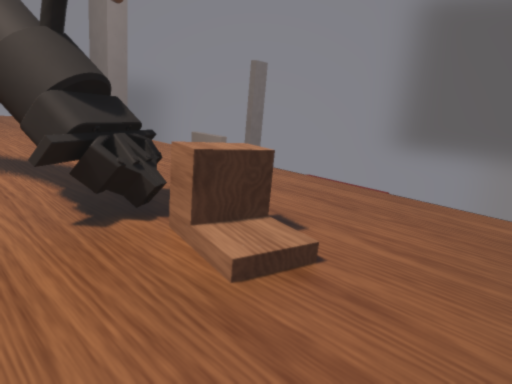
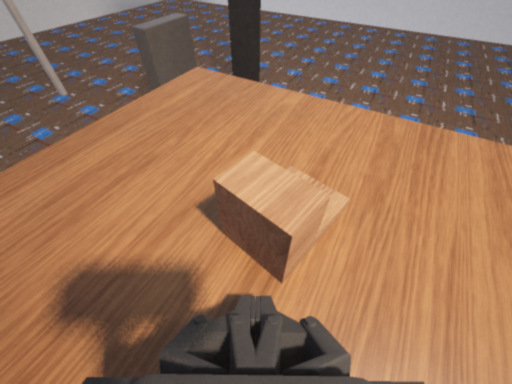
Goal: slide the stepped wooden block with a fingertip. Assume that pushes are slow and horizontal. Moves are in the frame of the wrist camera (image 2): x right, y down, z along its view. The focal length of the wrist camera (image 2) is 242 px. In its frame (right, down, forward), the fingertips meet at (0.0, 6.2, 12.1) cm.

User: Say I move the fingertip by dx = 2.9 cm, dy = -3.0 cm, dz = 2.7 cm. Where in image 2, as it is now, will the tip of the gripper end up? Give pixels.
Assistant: (303, 244)

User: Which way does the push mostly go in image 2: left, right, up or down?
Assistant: up

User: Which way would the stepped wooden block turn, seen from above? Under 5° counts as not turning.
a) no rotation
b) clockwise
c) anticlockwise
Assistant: c

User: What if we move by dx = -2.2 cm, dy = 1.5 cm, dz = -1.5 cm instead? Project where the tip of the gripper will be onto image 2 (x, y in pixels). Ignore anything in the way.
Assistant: (205, 366)

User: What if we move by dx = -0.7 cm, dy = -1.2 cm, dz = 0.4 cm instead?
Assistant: (242, 289)
